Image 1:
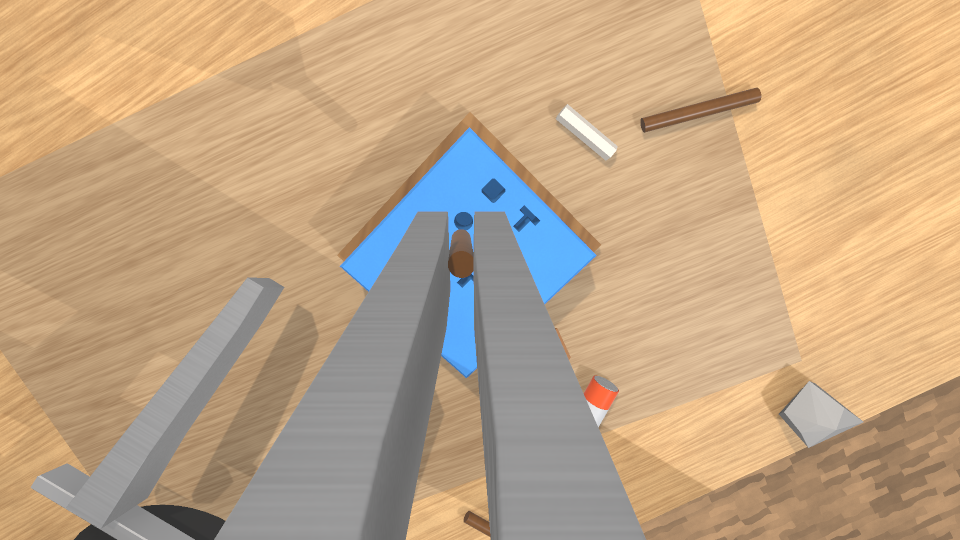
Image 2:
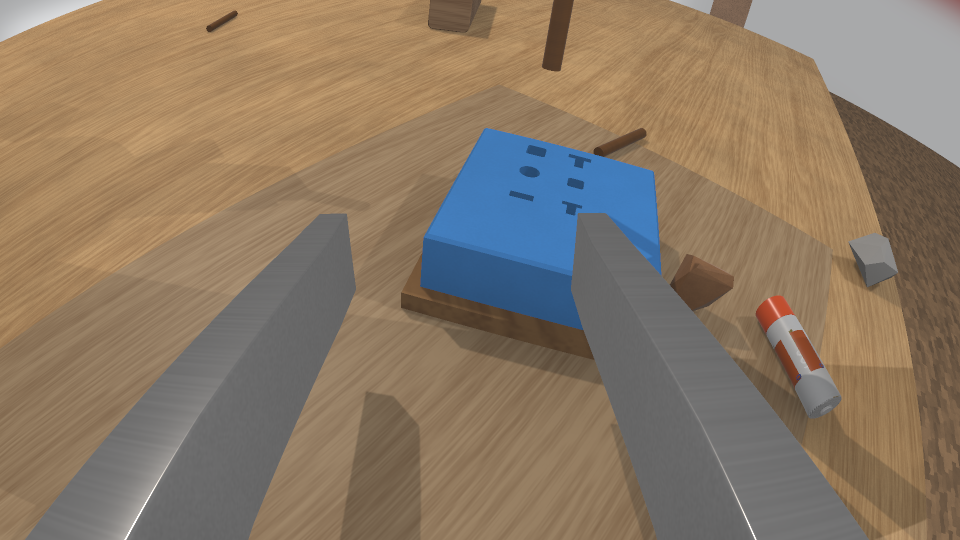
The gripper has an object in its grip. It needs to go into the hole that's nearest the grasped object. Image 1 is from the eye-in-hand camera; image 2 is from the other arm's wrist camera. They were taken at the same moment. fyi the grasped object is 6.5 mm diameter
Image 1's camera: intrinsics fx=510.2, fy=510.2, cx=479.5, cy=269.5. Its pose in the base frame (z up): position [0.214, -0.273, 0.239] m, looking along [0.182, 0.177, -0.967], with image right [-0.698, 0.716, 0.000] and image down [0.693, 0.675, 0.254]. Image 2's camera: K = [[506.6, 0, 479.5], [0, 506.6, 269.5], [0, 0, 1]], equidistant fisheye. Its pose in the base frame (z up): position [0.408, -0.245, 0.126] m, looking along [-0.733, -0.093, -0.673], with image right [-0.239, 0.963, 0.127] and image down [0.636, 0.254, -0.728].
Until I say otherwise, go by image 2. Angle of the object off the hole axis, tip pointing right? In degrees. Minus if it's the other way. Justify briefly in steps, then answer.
Tip at (551, 68)
20 mm back along its center line: (561, 11)
If it were straight, that would be at (562, 13)
The difference has a component of 1.3 px left
At about 3.11 px/mm, that's 1.3 / 3.11 = 0.4 mm
Its back end leans asin(0.4 / 20) = 1° that way, so its tip points right
Answer: +1
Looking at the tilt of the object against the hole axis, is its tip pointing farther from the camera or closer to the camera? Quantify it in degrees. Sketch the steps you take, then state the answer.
If it were straight, the object would be seen about 72° from end-on
It's seen about 76° from end-on
Its back end leans 76 - 72 = 4° farther from the camera, so its tip points closer to the camera
Answer: 4 degrees closer
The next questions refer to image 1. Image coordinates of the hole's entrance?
(463, 221)
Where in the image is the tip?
(461, 238)
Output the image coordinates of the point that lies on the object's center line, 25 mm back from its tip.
(461, 249)
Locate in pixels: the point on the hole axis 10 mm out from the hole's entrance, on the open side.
(462, 225)
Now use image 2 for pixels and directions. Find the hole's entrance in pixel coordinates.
(529, 171)
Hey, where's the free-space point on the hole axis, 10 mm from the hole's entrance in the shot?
(534, 148)
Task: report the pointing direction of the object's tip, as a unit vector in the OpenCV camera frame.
[-0.12, 0.78, 0.61]
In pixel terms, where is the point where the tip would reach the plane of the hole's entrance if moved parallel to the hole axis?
(529, 170)
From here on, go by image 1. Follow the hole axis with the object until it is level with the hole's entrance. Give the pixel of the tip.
(464, 219)
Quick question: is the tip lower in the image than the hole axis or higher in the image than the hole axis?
higher
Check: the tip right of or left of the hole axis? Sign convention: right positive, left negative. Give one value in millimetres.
+0.5
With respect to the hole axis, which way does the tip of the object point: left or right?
left
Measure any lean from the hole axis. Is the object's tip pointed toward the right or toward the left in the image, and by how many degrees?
Toward the left, 2°
